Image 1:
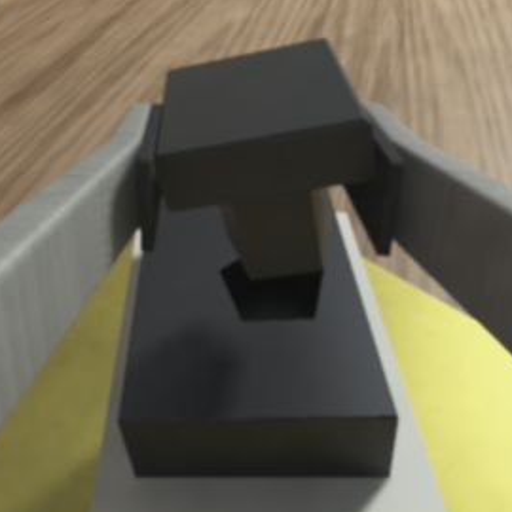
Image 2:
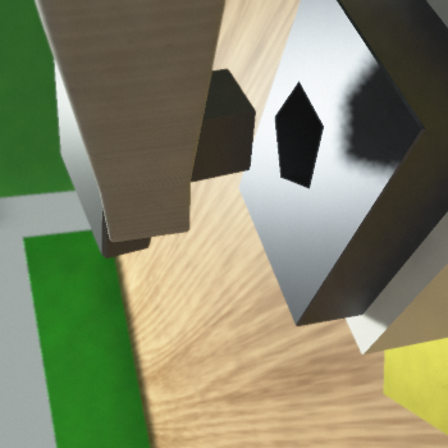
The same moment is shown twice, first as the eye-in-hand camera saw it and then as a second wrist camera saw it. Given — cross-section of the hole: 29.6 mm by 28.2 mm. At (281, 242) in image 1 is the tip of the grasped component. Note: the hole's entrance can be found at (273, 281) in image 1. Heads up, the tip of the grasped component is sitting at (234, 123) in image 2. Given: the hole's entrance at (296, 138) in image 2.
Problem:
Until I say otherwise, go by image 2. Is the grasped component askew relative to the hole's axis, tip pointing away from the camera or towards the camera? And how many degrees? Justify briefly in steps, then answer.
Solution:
If it were straight, the grasped component would be seen about 68° from end-on
It's seen about 64° from end-on
Its back end leans 68 - 64 = 4° towards the camera, so its tip points away from the camera
So: away, 4 degrees
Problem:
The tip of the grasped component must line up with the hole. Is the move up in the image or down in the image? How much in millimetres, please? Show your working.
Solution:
Tip at (234, 123), hole at (296, 138)
Gap along the axis ≈ 19.6 mm
Pushed straight in, it lands at (299, 119)
Its miss has a component of 19.6 px up in the image
Scale that way ≈ 3.69 px/mm
Offset = 19.6 / 3.69 = 5.3 mm
So: down, 5.3 mm
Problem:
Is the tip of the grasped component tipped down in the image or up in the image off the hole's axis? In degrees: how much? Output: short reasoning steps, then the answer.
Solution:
Tip at (234, 123)
30 mm back along its center line: (130, 142)
If it were straight, that would be at (126, 130)
The difference has a component of 12.1 px down in the image
At about 4.11 px/mm, that's 12.1 / 4.11 = 2.9 mm
Its back end leans asin(2.9 / 30) = 6° that way, so its tip points up in the image
So: up, 6 degrees
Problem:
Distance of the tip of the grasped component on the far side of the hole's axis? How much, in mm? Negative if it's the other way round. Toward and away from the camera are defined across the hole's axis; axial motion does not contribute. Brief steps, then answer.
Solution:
Image 2: tip at (234, 123), hole at (296, 138)
Image 1: tip at (281, 242), hole at (273, 281)
Let g be the gap along the axis, d the offset away from image 2's camera, and s the offset downward in image 2
s ≈ -5.3 mm
In image 2 it looks 16.3 mm out along the axis: 0.88 g + 0.47 d + 0.01 s = 16.3
In image 1 it looks 2.5 mm across the axis (right is positive): 0.68 d - 0.74 s = 2.5
Solving: g = 19.7 mm, d = -2.1 mm
So: -2.1
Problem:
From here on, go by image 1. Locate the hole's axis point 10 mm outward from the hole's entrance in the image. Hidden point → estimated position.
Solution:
(271, 255)
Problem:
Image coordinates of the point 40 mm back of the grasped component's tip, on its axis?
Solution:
(252, 103)
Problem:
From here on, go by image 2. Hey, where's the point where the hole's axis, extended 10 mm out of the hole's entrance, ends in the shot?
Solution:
(264, 141)
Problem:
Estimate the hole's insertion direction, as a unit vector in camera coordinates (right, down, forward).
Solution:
[0.95, -0.15, 0.28]
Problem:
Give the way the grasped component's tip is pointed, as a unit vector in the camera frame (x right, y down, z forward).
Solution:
[0.91, -0.26, 0.31]
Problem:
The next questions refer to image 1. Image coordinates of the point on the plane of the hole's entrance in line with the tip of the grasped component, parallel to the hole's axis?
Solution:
(283, 296)
